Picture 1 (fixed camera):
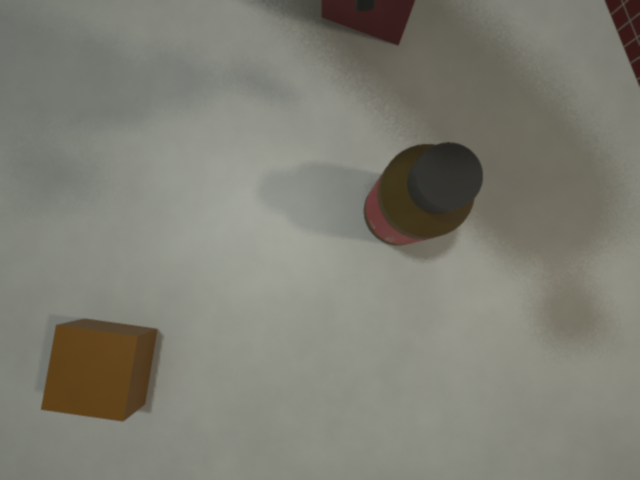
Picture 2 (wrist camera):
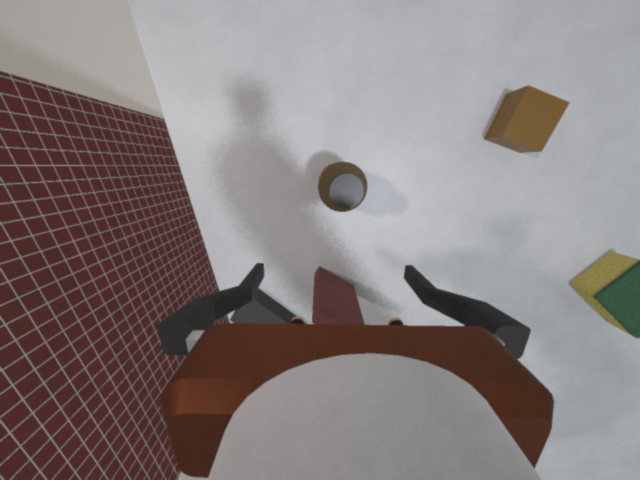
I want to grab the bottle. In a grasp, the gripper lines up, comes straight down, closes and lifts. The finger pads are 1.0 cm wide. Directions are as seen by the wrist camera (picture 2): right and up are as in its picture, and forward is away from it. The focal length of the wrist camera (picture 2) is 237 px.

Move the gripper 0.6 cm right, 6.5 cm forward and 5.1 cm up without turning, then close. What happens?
A finger catches its edge, and pushes it aside.

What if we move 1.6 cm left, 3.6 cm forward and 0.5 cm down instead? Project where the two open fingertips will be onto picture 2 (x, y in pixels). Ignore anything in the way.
(255, 270) and (368, 272)

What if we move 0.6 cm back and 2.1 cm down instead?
(262, 306) and (407, 308)

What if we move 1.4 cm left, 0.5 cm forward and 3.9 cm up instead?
(244, 209) and (379, 211)

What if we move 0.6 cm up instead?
(264, 260) and (404, 262)
